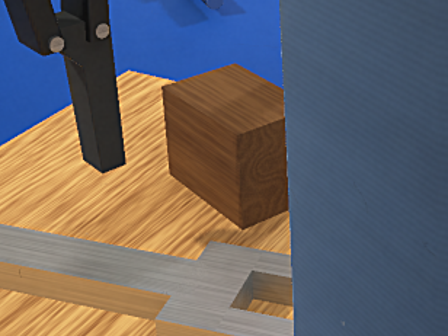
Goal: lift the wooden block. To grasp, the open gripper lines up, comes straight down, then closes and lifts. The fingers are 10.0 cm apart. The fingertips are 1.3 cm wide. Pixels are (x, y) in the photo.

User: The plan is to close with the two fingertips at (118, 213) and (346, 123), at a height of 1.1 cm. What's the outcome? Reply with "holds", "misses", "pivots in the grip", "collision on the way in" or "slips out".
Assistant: holds
